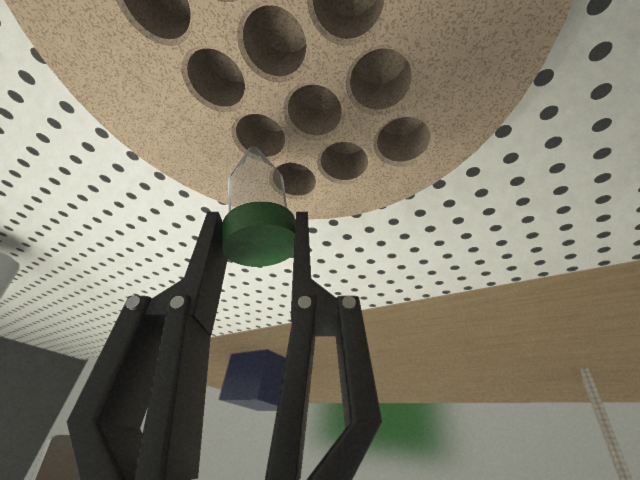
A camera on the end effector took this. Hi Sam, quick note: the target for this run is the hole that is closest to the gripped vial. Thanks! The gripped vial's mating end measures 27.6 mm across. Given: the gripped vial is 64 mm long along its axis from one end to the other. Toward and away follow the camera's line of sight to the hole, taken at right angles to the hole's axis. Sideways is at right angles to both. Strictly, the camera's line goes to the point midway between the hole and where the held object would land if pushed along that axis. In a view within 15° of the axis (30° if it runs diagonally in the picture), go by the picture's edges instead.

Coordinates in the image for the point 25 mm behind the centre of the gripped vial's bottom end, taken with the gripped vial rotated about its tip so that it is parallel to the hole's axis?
(241, 182)

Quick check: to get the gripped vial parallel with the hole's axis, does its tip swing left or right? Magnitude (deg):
16° right

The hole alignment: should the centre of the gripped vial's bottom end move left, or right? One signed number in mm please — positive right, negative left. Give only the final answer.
+0.8

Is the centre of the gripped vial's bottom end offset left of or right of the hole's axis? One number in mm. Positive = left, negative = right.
+0.8

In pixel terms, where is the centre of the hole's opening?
(259, 138)

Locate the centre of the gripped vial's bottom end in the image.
(253, 151)

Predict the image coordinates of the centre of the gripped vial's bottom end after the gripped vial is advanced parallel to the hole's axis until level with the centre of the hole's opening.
(258, 139)

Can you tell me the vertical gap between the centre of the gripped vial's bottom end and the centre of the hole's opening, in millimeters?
11.5

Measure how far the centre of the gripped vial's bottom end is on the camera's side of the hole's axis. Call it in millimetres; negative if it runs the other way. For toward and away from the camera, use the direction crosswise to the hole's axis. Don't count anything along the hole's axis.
-0.7
